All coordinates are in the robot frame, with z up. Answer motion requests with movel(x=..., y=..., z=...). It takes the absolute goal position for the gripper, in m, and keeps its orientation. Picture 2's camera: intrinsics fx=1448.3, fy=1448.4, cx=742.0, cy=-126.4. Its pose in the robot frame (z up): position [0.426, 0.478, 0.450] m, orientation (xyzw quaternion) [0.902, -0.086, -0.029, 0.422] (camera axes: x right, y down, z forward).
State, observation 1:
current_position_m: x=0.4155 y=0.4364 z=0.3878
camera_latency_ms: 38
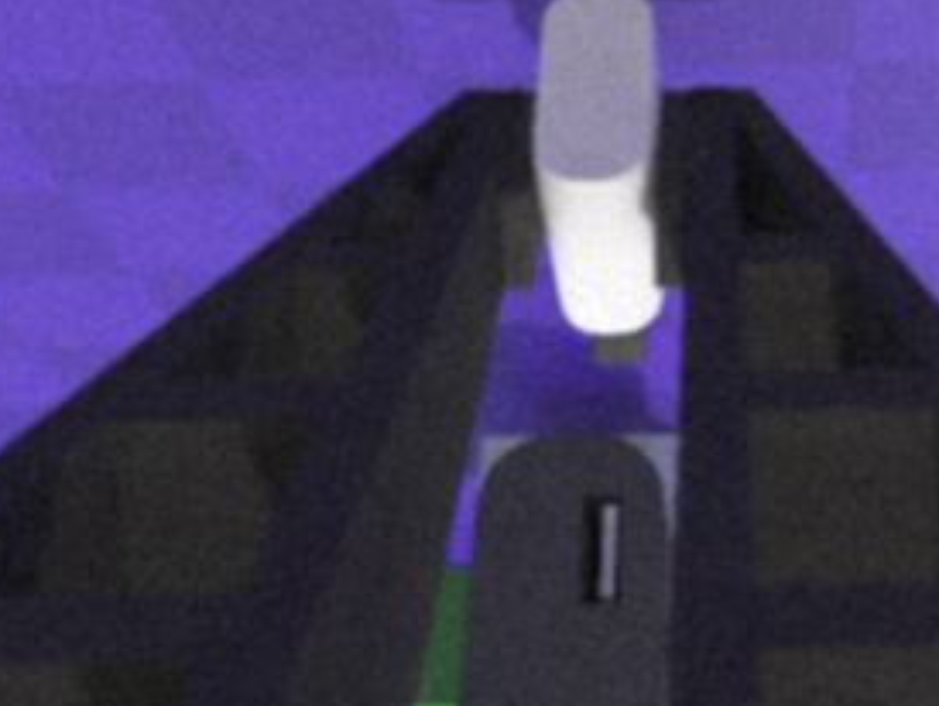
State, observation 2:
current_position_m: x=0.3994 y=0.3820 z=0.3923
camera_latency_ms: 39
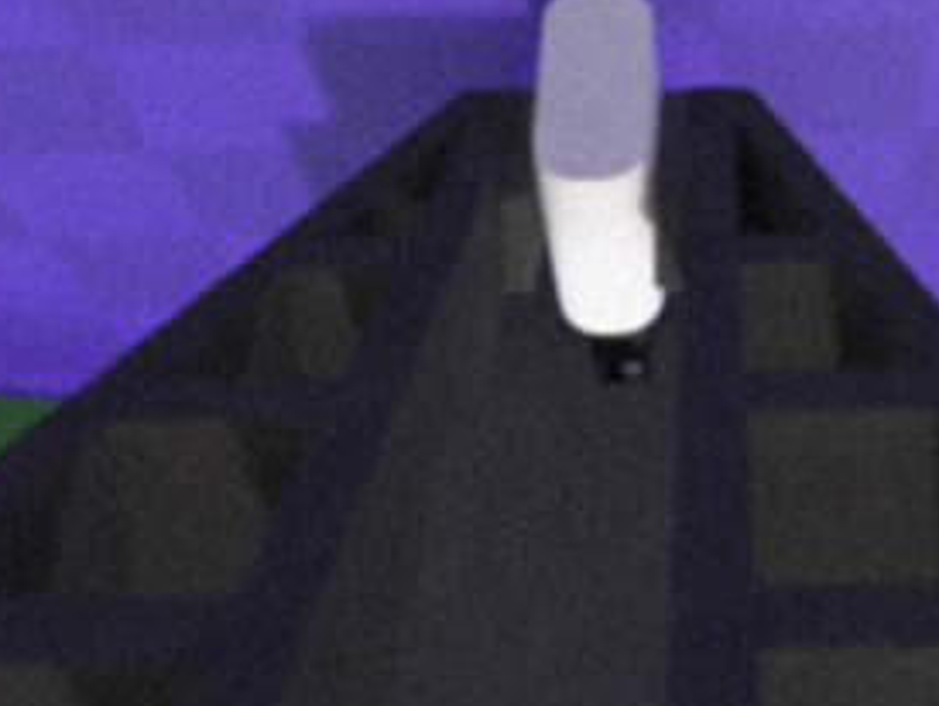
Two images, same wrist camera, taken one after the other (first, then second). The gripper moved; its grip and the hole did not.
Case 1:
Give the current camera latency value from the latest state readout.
39 ms
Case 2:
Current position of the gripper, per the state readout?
x=0.3994 y=0.3820 z=0.3923
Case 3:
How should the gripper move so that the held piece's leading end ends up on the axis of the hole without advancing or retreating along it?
movel(x=0.3993, y=0.3820, z=0.3923)
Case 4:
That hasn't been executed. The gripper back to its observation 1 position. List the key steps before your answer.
Now at x=0.3994 y=0.3820 z=0.3923
Move by x=0.0161 y=0.0544 z=-0.0045
x: 0.3994 + 0.0161 = 0.4155
y: 0.3820 + 0.0544 = 0.4364
z: 0.3923 - 0.0045 = 0.3878
So: movel(x=0.4155, y=0.4364, z=0.3878)
